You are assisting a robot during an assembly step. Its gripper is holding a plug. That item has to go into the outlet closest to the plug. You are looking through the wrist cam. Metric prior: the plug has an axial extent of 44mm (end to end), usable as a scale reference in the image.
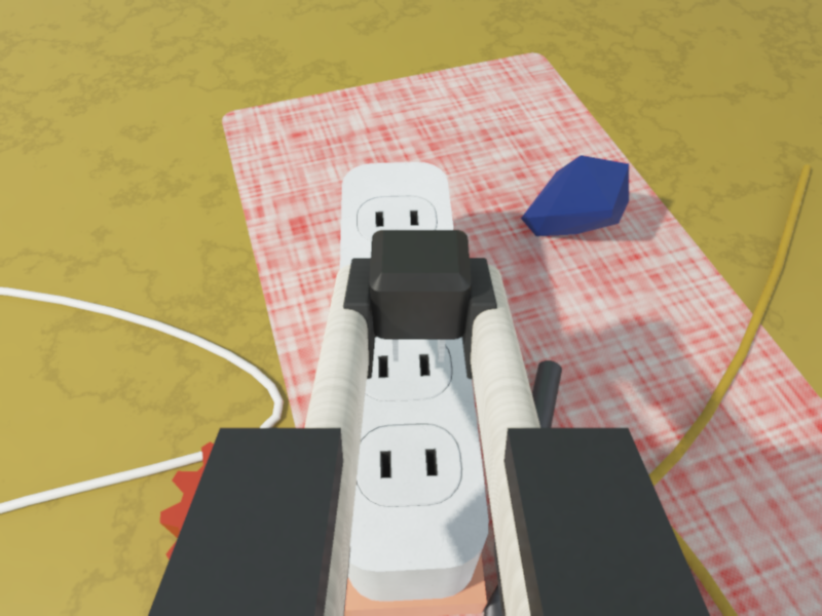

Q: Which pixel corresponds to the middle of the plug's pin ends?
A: [418, 352]
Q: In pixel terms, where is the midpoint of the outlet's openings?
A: [403, 365]
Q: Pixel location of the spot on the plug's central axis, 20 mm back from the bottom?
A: [419, 312]
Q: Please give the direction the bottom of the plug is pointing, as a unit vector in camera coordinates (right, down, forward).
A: [0.00, 0.58, 0.81]
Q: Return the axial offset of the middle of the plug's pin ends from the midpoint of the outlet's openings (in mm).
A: 14.2
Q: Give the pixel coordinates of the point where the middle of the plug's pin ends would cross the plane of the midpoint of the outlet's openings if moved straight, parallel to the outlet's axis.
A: [417, 377]
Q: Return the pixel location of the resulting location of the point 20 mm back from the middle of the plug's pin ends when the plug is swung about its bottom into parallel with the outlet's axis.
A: [419, 312]
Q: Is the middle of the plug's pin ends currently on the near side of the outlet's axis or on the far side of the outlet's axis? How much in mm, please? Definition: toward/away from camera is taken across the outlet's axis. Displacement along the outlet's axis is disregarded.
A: 4.0 mm to the near side
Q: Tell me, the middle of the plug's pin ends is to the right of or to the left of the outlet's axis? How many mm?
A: 4.2 mm right
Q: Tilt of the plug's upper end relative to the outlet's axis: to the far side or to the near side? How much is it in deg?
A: 0°
